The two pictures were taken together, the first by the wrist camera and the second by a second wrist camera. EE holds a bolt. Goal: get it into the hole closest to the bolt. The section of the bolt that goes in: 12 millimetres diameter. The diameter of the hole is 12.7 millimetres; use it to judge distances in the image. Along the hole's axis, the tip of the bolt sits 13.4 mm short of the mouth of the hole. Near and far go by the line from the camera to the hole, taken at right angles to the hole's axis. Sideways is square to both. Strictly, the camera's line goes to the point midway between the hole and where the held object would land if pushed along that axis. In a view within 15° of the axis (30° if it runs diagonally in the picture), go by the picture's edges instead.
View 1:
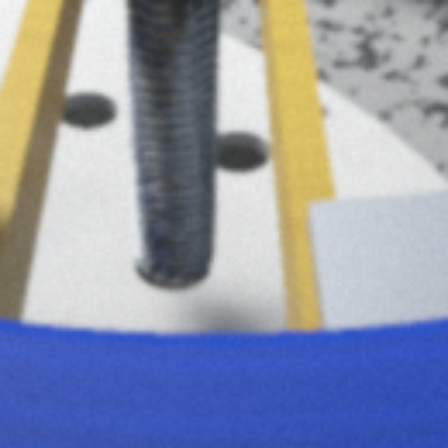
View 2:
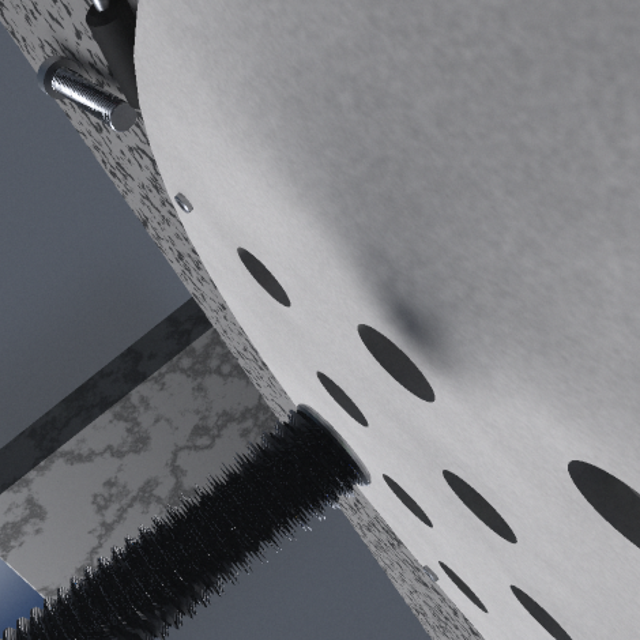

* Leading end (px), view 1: (175, 254)
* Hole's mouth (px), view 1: (172, 263)
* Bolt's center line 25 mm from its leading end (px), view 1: (173, 147)
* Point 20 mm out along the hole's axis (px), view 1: (170, 189)
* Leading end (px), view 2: (336, 440)
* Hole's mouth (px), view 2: (394, 362)
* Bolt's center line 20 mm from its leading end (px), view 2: (201, 543)
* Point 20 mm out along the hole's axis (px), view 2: (271, 458)
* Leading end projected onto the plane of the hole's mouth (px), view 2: (427, 370)
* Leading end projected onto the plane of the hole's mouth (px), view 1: (176, 301)
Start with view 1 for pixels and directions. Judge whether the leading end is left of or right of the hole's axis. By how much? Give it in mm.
0.4 mm right
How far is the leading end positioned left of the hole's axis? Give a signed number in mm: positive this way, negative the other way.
-0.4
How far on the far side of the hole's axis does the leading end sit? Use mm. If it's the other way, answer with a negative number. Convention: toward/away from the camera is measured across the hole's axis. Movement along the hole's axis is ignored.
-8.5
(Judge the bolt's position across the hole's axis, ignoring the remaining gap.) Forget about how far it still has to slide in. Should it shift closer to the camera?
No
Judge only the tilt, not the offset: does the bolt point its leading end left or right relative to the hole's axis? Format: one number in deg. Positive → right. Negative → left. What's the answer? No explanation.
0
